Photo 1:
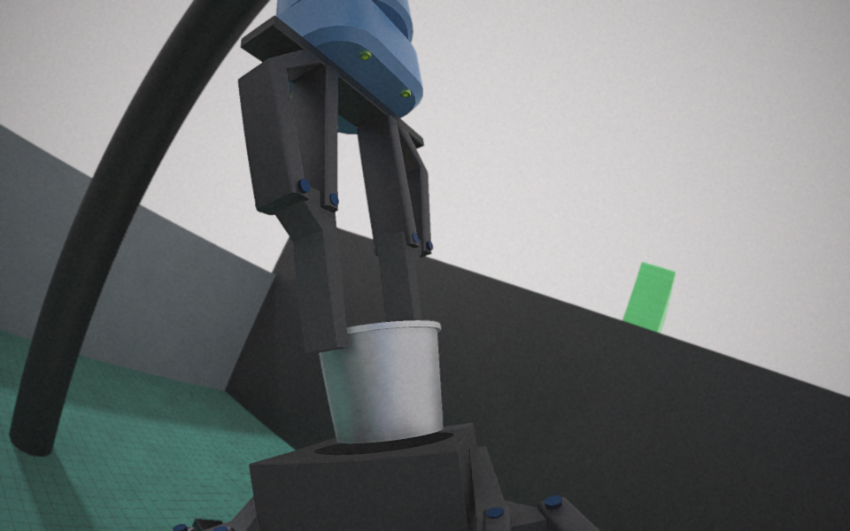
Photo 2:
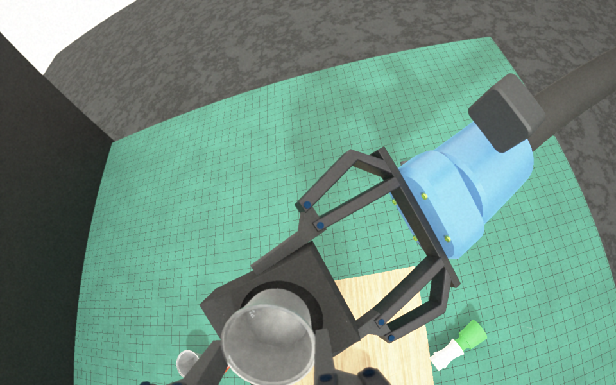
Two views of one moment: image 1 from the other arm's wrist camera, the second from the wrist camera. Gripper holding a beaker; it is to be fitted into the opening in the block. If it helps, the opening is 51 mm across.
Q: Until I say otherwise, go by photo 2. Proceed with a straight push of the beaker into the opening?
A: Yes. It's lined up and straight, so push it straight in.
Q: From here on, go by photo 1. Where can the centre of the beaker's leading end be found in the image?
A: x=390, y=435
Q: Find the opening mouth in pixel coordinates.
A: x=384, y=443
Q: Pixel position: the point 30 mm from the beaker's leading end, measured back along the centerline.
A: x=379, y=354
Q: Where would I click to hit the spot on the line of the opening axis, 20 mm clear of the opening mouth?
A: x=376, y=389
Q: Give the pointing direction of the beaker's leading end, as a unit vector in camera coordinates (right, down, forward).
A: [0.14, 0.95, -0.27]
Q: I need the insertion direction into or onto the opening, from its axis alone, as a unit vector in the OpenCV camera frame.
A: [0.14, 0.95, -0.27]
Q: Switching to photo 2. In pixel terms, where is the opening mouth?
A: x=280, y=320
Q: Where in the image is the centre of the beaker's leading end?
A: x=277, y=318
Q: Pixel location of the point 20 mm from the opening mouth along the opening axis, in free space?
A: x=276, y=335
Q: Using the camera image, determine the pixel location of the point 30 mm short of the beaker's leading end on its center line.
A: x=270, y=341
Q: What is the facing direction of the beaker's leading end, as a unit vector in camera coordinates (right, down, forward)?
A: [0.04, -0.02, 1.00]
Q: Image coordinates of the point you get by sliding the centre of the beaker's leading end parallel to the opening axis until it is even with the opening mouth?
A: x=278, y=317
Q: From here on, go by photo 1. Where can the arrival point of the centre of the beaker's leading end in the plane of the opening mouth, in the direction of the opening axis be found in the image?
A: x=391, y=442
